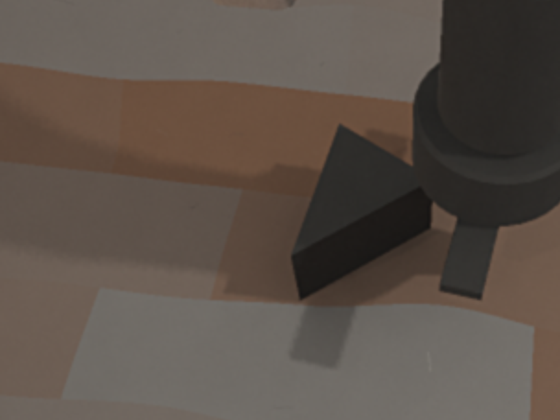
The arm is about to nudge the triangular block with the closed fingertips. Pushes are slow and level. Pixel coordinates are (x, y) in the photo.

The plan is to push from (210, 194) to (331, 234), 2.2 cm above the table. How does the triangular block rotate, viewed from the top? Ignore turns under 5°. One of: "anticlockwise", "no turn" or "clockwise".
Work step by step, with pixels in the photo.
In the photo, it goes mostly right.
The center of mass is at (357, 209).
The push's line passes below the center of mass.
Pushing right, below the center of mass, turns it counterclockwise.
Answer: anticlockwise
